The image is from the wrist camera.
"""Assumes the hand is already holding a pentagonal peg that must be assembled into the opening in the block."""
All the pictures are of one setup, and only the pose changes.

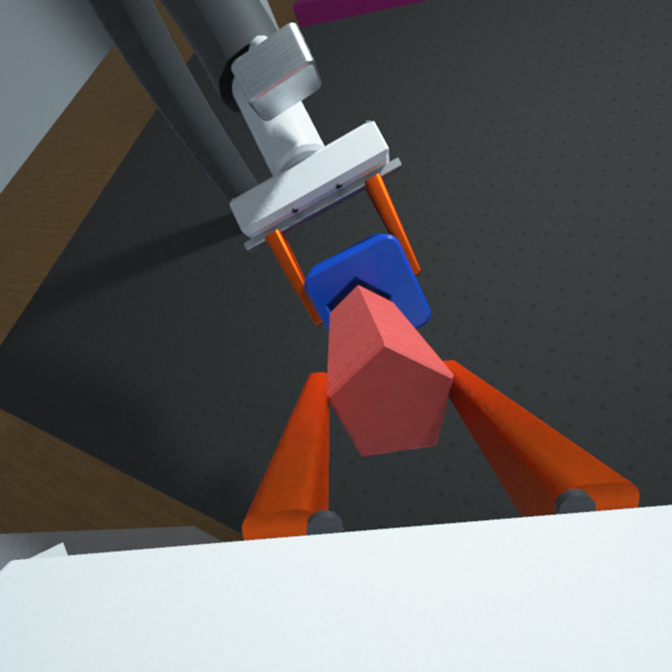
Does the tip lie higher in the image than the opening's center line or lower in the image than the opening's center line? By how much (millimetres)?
higher, 0.5 mm
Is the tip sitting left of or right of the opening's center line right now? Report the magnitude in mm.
right, 0.1 mm

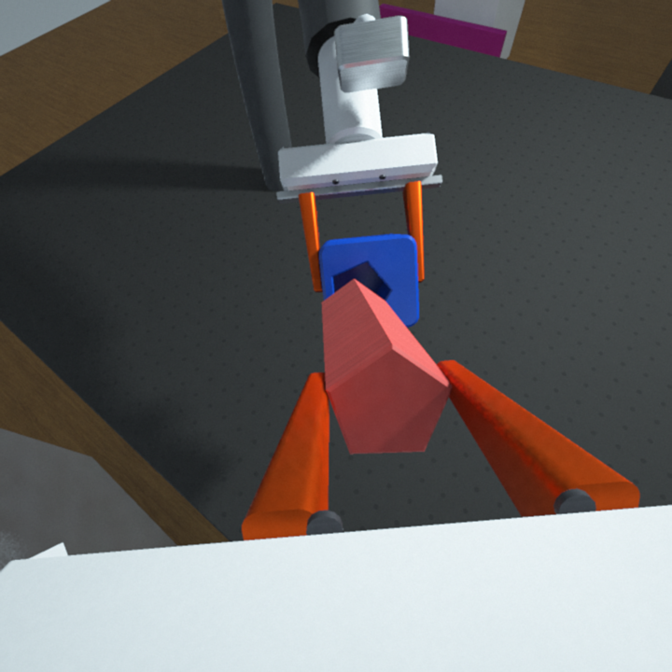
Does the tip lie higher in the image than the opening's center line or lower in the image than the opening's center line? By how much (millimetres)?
lower, 4.6 mm
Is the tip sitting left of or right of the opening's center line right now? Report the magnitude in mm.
left, 6.4 mm

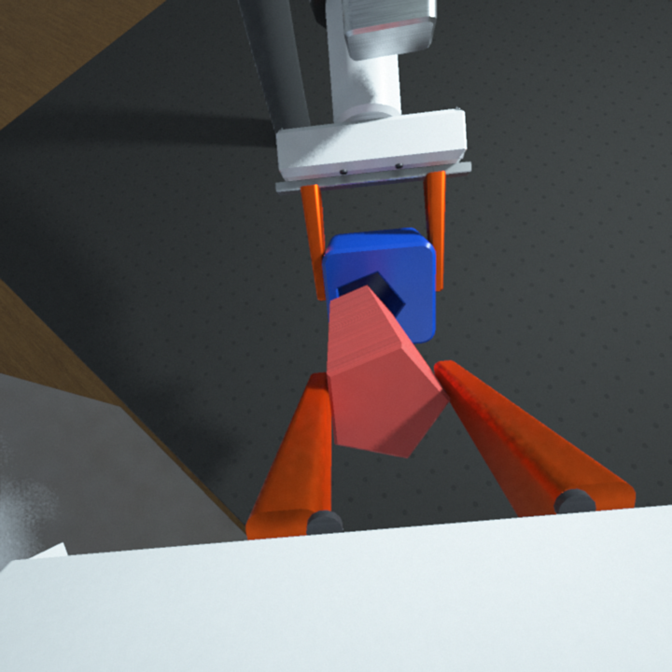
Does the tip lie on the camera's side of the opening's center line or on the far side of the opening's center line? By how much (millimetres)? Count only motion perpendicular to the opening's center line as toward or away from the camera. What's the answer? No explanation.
far side, 3.1 mm
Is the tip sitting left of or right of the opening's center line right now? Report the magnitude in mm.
left, 5.9 mm

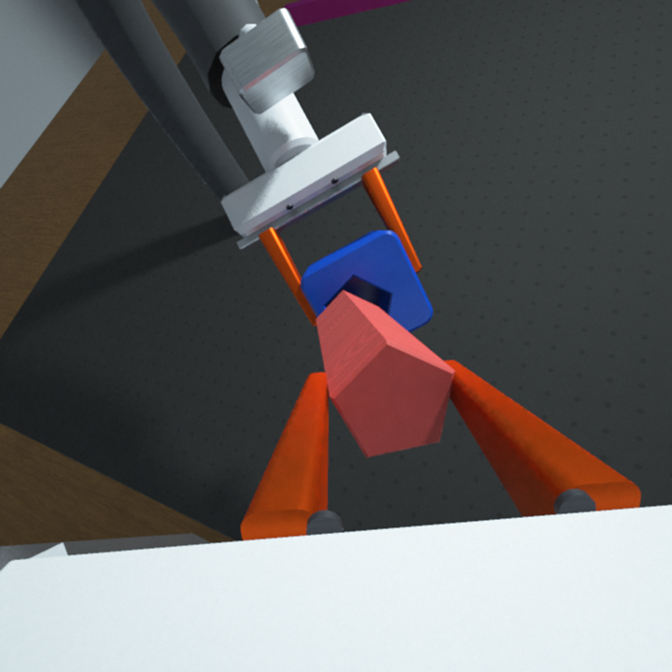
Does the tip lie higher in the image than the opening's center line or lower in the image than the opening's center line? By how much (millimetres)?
lower, 4.9 mm
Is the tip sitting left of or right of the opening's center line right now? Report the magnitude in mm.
left, 7.4 mm
